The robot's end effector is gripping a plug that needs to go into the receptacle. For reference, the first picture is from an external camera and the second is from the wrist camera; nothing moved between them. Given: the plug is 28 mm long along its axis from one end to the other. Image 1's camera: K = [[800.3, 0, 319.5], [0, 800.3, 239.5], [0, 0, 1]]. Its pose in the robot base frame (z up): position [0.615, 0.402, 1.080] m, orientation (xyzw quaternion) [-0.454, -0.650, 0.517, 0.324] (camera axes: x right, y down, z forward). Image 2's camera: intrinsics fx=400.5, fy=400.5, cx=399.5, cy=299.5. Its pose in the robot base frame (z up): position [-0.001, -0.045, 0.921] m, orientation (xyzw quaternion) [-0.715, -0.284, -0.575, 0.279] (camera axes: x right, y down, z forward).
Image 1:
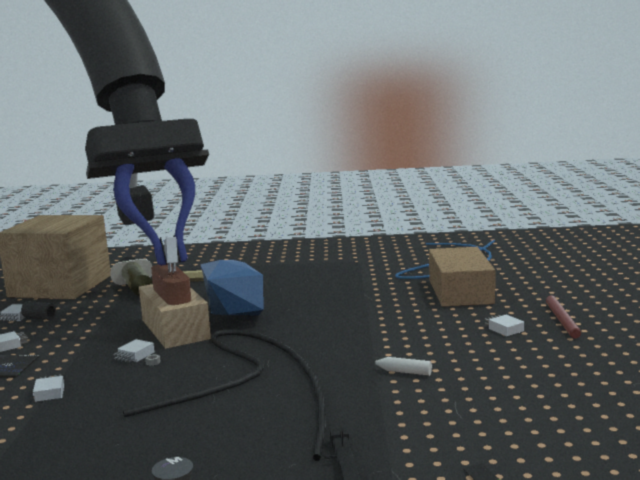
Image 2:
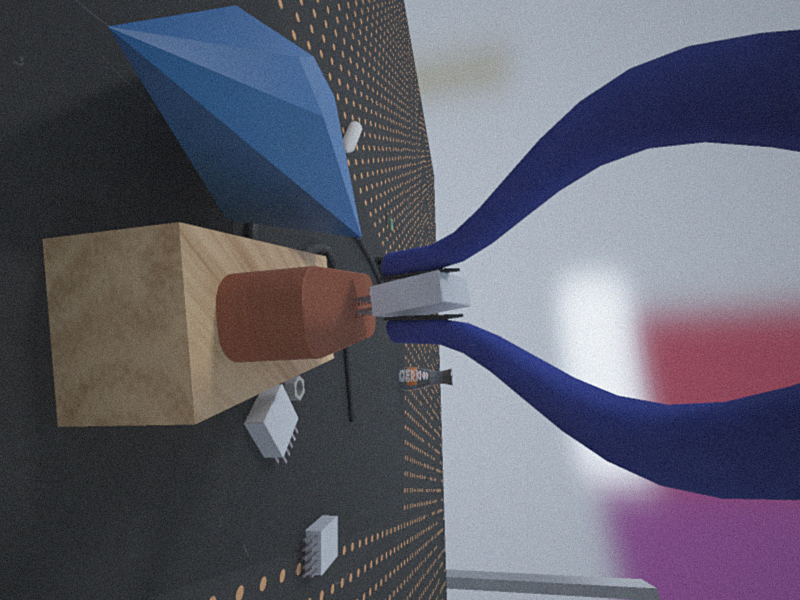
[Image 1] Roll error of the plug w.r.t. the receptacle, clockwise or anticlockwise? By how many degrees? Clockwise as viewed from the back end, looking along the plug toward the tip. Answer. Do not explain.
clockwise, 8 degrees
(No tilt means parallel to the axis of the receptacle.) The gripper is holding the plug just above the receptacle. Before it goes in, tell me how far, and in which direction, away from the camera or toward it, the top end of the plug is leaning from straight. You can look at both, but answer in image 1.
21 degrees, away from the camera
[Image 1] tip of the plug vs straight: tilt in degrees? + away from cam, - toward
-21°
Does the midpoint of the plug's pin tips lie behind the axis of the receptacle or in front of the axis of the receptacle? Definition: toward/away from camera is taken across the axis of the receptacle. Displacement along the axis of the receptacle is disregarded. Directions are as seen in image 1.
behind
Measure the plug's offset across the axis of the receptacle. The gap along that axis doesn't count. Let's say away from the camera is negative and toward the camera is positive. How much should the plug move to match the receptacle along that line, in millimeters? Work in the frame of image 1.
+3.1 mm
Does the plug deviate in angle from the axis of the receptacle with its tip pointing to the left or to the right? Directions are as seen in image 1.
left
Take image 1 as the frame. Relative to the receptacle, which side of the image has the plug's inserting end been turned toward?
Left
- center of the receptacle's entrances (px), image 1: [173, 276]
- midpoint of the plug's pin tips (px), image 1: [172, 271]
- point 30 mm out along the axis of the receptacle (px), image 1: [169, 241]
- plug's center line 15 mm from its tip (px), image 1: [170, 253]
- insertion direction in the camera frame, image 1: [0.05, 0.97, 0.26]
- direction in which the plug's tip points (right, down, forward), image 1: [0.08, 0.99, -0.10]
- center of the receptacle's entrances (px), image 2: [362, 308]
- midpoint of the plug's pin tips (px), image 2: [370, 307]
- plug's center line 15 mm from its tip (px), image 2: [413, 298]
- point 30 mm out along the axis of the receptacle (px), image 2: [461, 301]
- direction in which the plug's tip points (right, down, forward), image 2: [-0.85, 0.18, 0.50]
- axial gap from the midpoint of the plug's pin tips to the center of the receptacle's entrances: 3.2 mm
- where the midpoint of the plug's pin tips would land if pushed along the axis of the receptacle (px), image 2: [359, 308]
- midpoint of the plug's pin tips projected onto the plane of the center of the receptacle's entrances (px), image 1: [172, 275]
